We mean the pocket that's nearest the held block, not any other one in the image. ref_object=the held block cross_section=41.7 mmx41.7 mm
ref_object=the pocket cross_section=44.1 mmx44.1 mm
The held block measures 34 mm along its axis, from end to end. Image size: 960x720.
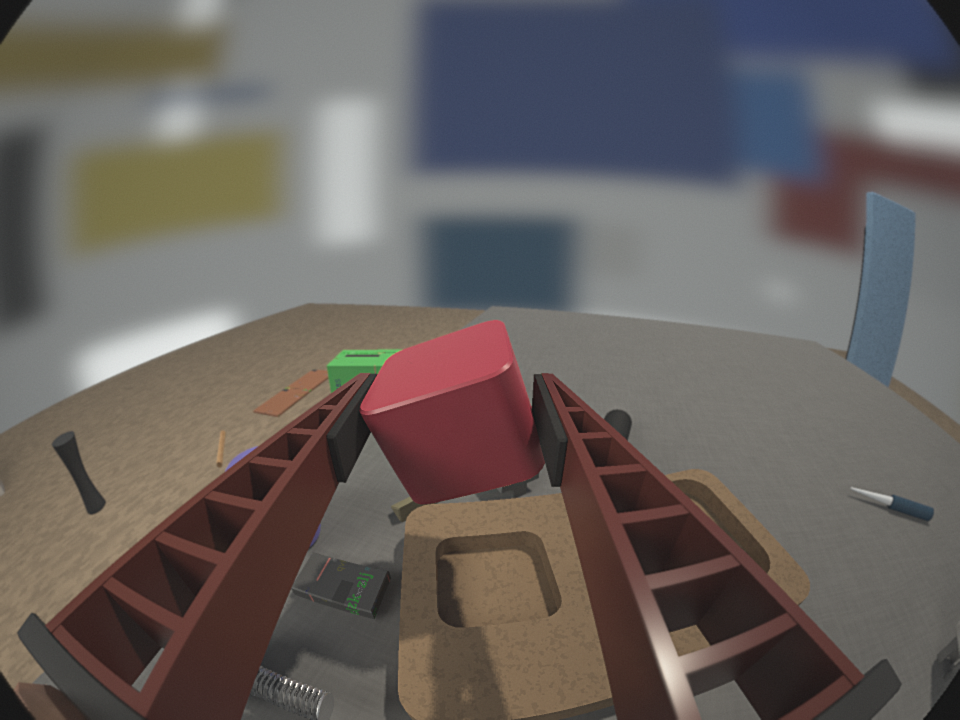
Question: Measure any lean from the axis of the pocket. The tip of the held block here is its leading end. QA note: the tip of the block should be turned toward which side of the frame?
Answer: Left

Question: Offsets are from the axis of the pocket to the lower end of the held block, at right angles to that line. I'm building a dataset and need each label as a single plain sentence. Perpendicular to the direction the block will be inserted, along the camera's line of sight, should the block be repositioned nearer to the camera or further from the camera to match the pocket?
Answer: It should be repositioned nearer to the camera.

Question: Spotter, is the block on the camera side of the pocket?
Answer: No

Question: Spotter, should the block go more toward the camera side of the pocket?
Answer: Yes

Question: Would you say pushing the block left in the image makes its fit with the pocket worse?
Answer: Yes

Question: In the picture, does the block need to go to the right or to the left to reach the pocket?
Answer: It needs to go to the right.

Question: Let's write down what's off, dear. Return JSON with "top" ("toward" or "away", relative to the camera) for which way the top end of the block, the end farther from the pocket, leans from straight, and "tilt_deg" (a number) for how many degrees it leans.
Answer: {"top": "toward", "tilt_deg": 4}

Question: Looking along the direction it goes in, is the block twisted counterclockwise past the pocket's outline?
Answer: No.

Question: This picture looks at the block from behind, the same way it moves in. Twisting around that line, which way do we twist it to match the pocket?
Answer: Counterclockwise.
